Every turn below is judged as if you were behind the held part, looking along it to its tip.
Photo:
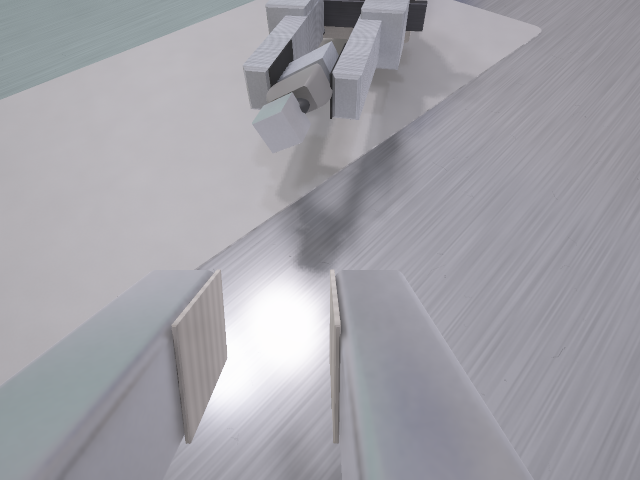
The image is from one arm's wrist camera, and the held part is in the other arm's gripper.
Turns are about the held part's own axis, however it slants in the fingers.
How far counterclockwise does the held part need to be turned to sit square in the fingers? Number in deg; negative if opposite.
28
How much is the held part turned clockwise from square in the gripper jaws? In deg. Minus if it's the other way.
28
